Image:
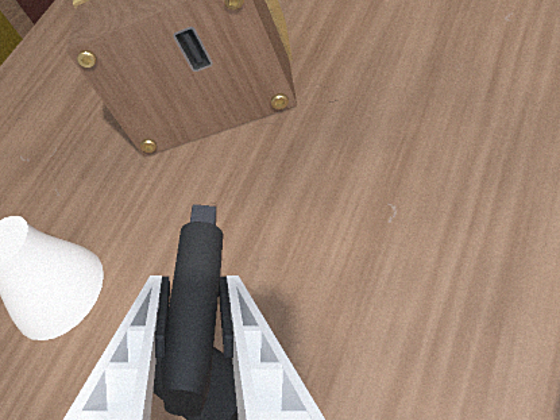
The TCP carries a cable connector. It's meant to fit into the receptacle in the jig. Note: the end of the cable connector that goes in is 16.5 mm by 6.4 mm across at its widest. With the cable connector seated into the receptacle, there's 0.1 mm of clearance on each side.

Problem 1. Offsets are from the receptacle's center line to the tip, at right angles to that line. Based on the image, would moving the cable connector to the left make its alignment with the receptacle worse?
No
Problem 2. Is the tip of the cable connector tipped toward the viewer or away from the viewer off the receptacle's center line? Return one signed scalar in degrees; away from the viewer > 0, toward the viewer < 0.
-2.4
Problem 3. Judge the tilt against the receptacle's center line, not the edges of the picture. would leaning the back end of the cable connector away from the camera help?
no
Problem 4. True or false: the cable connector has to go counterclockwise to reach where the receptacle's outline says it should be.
True.
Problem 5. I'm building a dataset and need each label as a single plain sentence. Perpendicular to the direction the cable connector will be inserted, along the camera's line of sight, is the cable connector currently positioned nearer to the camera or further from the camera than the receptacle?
It is positioned nearer to the camera.
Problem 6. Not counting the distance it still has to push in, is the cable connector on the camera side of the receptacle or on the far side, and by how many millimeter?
On the camera side, 1.4 mm.
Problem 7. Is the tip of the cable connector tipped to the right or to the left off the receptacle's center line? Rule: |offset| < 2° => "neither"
Right
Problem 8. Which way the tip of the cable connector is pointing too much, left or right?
It points too much to the right.
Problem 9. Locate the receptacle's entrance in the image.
(193, 49)
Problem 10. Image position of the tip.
(204, 223)
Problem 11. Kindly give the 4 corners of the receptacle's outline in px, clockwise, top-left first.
(174, 35), (192, 28), (211, 64), (194, 70)
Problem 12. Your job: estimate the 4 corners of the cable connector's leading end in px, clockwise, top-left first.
(192, 203), (217, 205), (215, 242), (192, 240)
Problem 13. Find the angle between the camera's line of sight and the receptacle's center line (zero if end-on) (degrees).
35.0
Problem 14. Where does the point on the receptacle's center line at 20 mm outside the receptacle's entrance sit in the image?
(193, 84)
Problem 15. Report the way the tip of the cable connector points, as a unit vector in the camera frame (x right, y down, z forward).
[0.11, -0.77, 0.63]
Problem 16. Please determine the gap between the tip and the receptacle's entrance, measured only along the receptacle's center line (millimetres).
81.0
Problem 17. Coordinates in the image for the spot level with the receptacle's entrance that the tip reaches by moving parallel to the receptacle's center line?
(201, 46)
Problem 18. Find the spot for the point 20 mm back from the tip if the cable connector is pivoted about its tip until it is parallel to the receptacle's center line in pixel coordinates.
(205, 287)
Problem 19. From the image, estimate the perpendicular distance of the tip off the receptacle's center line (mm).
3.3
